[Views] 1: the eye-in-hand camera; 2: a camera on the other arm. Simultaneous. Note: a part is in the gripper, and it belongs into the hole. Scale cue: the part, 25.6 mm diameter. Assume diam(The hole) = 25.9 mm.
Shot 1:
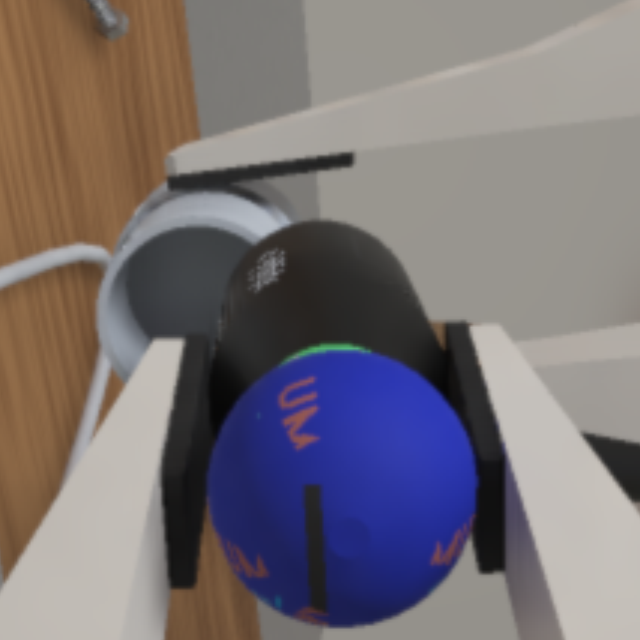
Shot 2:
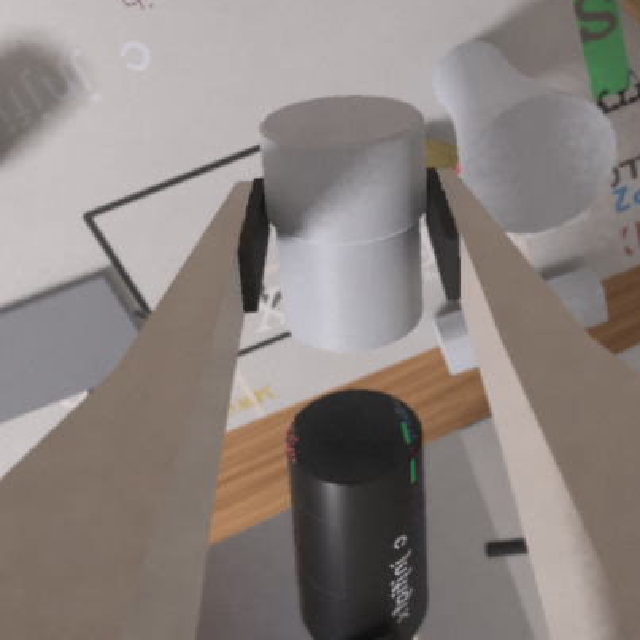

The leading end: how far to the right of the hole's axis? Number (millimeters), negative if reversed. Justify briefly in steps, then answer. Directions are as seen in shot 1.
Leading end at (319, 315), hole at (197, 315)
Gap along the axis ≈ 14.6 mm
Pushed straight in, it lands at (318, 291)
Its miss has a component of 120.8 px to the right
Scale that way ≈ 7.08 px/mm
Offset = 120.8 / 7.08 = 17.1 mm
Answer: 17.1
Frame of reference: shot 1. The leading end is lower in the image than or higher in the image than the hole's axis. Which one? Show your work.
Leading end at (319, 315), hole at (197, 315)
Gap along the axis ≈ 14.6 mm
Pushed straight in, it lands at (318, 291)
Its miss has a component of 24.3 px toward the top of the picture
Scale that way ≈ 6.94 px/mm
Offset = 24.3 / 6.94 = 3.5 mm
Answer: Higher
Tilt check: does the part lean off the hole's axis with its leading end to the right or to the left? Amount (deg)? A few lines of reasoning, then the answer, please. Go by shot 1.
Leading end at (319, 315)
50 mm back along its center line: (335, 438)
If it were straight, that would be at (322, 443)
The difference has a component of 13.5 px to the right
At about 10.56 px/mm, that's 13.5 / 10.56 = 1.3 mm
Its tail end leans asin(1.3 / 50) = 1° that way, so its leading end points to the left
Answer: Left, 1 degree
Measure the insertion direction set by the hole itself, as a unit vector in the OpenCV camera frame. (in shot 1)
[-0.02, -0.10, 1.00]
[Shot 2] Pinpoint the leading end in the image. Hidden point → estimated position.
(354, 430)
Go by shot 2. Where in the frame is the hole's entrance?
(353, 309)
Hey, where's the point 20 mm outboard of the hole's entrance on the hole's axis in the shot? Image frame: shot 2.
(358, 393)
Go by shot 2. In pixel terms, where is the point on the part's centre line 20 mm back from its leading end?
(359, 521)
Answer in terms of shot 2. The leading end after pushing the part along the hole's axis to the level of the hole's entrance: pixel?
(350, 362)
